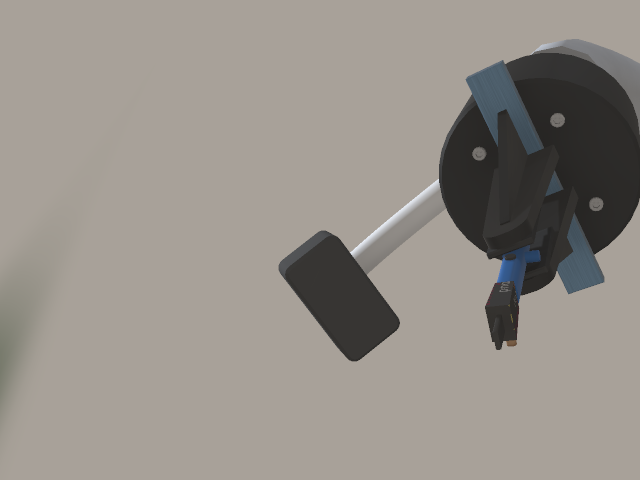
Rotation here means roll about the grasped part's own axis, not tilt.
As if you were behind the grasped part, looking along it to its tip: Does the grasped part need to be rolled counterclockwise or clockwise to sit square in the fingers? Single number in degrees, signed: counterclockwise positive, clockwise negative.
-14.1
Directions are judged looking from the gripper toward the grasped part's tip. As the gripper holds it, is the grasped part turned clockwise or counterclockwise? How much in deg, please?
14.1 degrees counterclockwise
